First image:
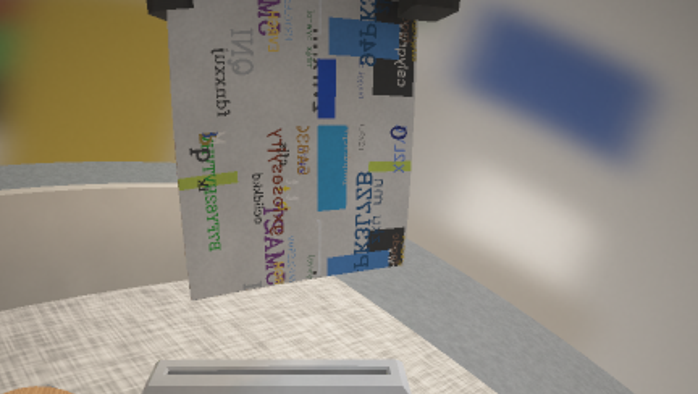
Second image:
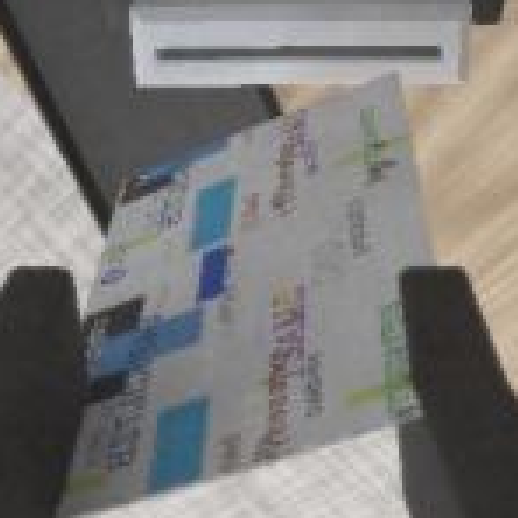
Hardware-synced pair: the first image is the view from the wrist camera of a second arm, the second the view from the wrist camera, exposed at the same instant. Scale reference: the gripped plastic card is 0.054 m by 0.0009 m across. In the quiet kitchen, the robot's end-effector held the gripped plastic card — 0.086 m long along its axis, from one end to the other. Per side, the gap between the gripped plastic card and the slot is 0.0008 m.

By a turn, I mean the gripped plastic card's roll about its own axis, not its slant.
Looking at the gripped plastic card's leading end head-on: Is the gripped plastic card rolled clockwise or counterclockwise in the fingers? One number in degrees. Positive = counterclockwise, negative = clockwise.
-23

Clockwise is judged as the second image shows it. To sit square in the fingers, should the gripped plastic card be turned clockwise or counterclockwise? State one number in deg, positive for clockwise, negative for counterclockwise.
+23

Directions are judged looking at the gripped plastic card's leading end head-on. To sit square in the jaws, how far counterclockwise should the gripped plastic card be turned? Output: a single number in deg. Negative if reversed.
+23

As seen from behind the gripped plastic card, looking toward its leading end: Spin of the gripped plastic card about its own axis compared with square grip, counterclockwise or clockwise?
Counterclockwise
